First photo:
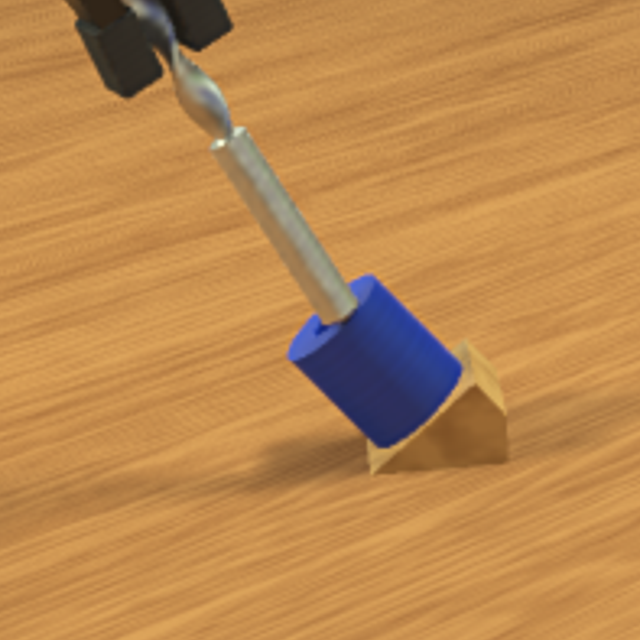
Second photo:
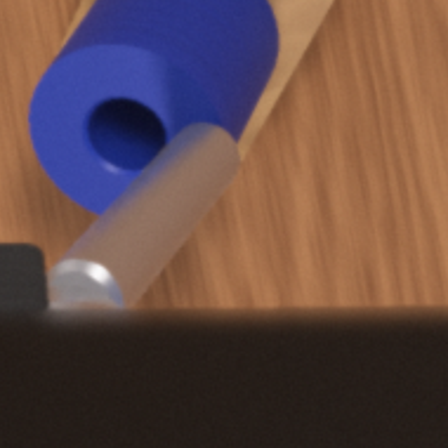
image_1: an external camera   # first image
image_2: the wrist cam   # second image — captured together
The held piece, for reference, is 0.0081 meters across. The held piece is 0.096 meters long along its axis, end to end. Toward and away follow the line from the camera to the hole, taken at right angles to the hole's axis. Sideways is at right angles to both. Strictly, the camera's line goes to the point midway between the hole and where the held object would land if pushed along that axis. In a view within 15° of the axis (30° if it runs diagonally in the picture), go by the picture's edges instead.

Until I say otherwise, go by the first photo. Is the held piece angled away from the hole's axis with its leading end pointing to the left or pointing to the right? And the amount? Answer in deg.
left, 11°
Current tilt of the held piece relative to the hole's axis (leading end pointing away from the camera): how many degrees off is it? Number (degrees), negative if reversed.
-4
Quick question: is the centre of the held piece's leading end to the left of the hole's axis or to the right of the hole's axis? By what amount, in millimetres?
right, 1.7 mm
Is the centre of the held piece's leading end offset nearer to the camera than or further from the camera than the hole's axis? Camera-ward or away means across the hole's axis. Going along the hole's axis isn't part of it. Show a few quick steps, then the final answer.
The first photo: leading end at [343, 316], hole at [331, 316]
The second photo: leading end at [206, 155], hole at [125, 137]
Let g be the gap along the axis, d the offset away from the first photo's camera, and s the offset to the right in the first photo
s ≈ 1.7 mm
In the first photo it looks -1.7 mm out along the axis: 0.97 g + 0.25 d = -1.7
In the second photo it looks 8.8 mm across the axis (right is positive): -0.97 d - 0.25 s = 8.8
Solving: g = 0.7 mm, d = -9.5 mm
So: nearer
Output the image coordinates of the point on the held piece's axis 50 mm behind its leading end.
[205, 105]
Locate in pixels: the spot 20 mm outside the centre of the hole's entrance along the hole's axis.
[262, 247]
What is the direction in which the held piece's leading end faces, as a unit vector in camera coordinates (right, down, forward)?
[0.51, 0.84, 0.17]
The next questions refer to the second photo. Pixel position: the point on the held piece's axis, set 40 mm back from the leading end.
[89, 291]
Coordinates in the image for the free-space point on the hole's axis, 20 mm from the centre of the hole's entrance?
[69, 230]
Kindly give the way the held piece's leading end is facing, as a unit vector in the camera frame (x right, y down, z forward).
[0.36, -0.38, 0.85]
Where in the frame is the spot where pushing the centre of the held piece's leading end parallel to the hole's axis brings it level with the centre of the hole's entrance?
[208, 151]
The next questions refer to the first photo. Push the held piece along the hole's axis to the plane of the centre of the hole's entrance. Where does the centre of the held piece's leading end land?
[346, 319]
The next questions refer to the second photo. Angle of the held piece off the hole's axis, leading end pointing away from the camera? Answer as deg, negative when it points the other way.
10
